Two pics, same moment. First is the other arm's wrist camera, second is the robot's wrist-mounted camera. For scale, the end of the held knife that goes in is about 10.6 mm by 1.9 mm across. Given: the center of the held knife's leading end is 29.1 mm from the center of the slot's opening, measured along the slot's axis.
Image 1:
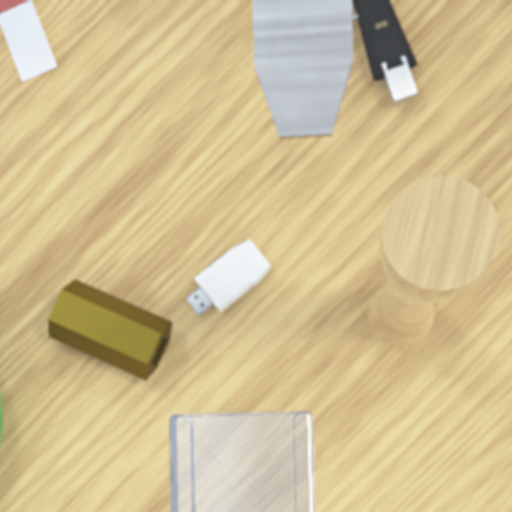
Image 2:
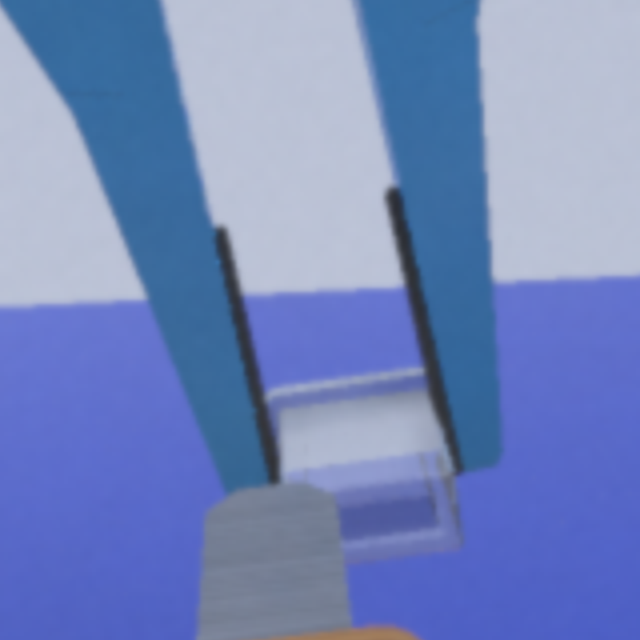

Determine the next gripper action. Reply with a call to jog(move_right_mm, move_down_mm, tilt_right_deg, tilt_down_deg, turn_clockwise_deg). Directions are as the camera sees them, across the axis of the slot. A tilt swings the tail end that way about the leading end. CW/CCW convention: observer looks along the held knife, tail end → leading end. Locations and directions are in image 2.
jog(10.1, 10.7, 0, 1, -1)
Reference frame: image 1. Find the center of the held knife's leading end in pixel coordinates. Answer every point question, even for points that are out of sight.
[305, 136]
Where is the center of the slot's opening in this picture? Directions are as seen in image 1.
[242, 413]
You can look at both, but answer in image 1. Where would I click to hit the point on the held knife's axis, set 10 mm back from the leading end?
[303, 45]
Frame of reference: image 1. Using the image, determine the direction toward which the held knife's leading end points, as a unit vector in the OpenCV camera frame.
[0.02, 1.00, -0.06]
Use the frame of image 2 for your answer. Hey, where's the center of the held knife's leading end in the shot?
[271, 491]
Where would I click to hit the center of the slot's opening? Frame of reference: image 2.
[373, 522]
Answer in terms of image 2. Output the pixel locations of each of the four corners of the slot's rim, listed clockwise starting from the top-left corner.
[308, 514], [434, 496], [438, 530], [313, 548]
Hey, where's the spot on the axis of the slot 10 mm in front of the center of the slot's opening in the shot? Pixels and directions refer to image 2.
[379, 552]
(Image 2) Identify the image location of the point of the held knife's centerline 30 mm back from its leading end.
[274, 588]
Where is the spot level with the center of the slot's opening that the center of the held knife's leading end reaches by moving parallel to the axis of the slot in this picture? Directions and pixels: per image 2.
[267, 411]
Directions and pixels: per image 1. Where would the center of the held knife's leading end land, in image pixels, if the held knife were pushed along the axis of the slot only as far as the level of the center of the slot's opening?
[313, 407]
